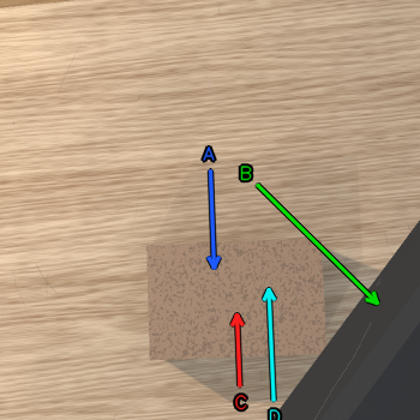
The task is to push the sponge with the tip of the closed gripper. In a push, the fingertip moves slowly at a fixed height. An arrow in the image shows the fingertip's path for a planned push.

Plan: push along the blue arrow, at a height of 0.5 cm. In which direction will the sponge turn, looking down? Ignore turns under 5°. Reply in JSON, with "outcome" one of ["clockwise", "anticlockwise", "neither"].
{"outcome": "anticlockwise"}
